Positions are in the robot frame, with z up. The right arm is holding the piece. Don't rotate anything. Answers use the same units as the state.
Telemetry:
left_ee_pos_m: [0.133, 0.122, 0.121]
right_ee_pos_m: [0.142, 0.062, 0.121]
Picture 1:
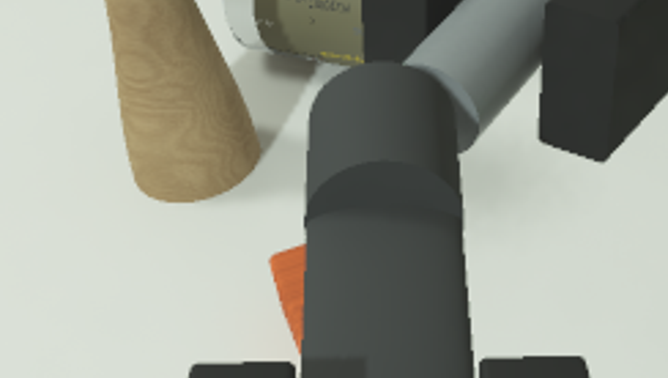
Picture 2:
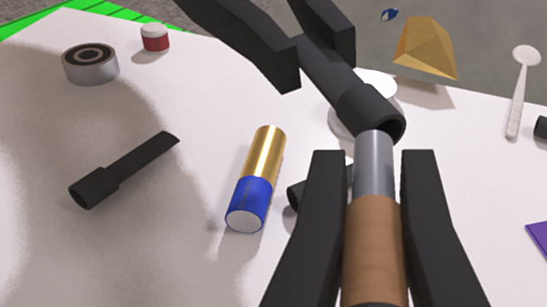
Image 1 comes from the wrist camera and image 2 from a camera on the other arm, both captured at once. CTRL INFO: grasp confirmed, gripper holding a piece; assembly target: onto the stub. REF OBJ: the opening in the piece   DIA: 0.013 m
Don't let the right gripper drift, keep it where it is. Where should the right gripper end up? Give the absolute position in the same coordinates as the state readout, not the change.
[0.142, 0.062, 0.121]
